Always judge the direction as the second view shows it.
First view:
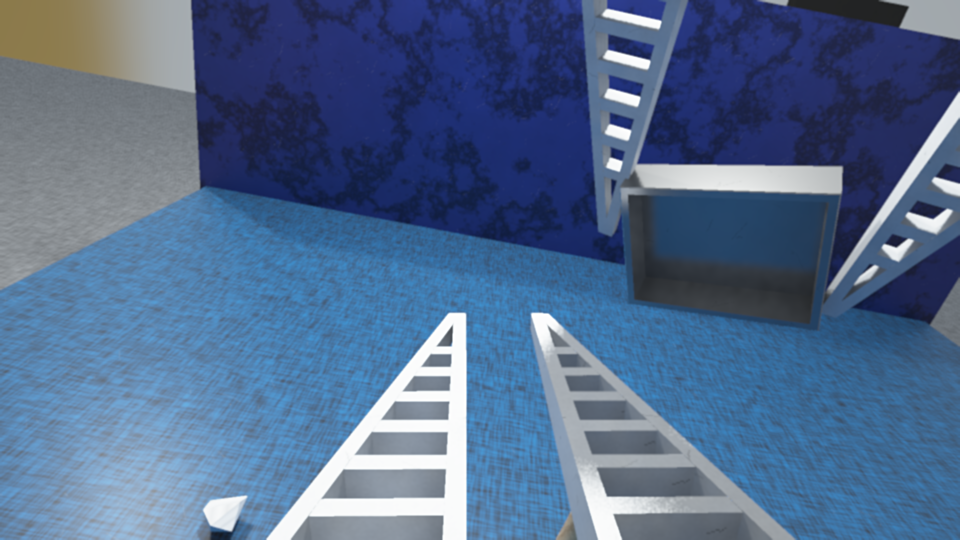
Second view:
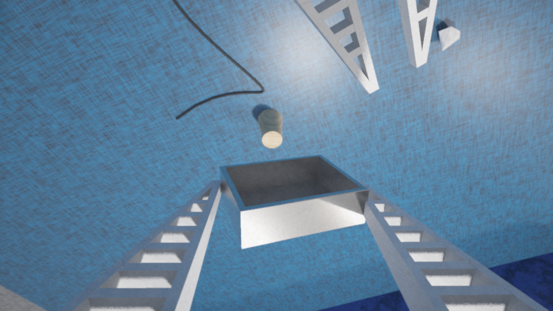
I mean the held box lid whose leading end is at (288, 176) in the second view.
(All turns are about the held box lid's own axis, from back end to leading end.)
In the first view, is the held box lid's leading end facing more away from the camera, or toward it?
Toward

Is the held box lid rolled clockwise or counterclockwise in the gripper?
Counterclockwise

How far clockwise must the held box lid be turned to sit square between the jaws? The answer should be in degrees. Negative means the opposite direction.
18
